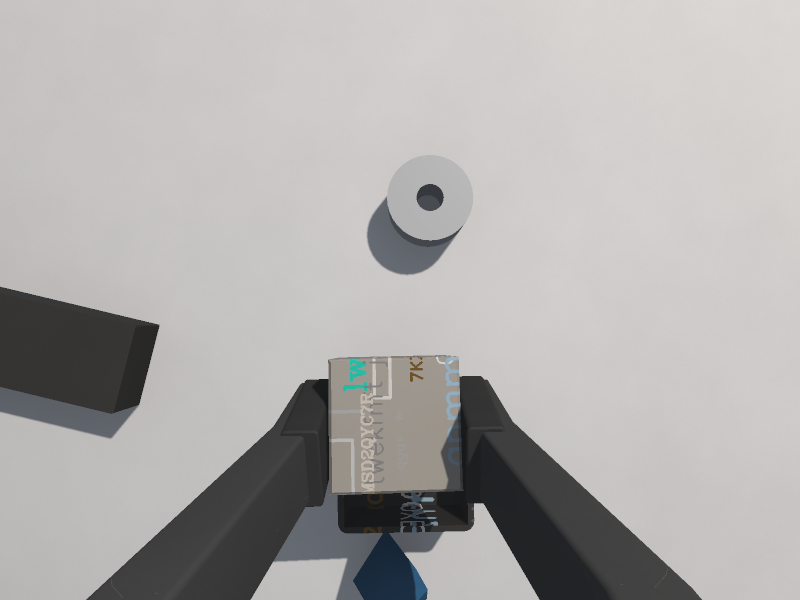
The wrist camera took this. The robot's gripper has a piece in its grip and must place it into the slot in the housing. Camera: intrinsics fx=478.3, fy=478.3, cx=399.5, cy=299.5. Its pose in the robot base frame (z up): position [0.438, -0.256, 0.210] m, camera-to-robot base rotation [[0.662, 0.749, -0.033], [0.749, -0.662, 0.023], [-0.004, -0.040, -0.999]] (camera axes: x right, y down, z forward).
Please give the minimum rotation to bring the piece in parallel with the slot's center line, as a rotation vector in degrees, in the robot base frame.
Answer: [4, 1, 0]

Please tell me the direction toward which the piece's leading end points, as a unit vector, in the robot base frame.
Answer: [0.02, -0.07, -1.00]

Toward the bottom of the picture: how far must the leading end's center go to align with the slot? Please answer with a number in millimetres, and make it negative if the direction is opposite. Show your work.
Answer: Leading end at [393, 408], slot at [404, 463]
Gap along the axis ≈ 2.0 mm
Pushed straight in, it lands at [393, 407]
Its miss has a component of 55.6 px toward the top of the picture
Scale that way ≈ 2.66 px/mm
Offset = 55.6 / 2.66 = 20.9 mm
Answer: 20.9

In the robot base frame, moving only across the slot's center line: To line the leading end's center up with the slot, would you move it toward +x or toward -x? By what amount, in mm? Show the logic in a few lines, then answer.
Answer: Move to the right ≈ 4.5 mm, along [0.66, 0.75, 0.00]
Move toward the bottom of the picture ≈ 20.9 mm, along [0.75, -0.66, 0.00]
x: 4.5 × 0.66 + 20.9 × 0.75 = 18.6 mm
Answer: 18.6 mm +x

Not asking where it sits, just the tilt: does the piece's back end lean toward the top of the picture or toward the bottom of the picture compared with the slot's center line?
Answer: Up

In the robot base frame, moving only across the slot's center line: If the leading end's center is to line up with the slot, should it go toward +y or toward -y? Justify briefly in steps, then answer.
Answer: Move to the right ≈ 4.5 mm, along [0.66, 0.75, 0.00]
Move toward the bottom of the picture ≈ 20.9 mm, along [0.75, -0.66, 0.00]
y: 4.5 × 0.75 + 20.9 × -0.66 = -10.4 mm
Answer: -y

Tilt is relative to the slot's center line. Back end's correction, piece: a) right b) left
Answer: b

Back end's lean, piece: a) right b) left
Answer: a
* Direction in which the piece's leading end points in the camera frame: [-0.03, 0.10, 0.99]
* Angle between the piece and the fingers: 20°
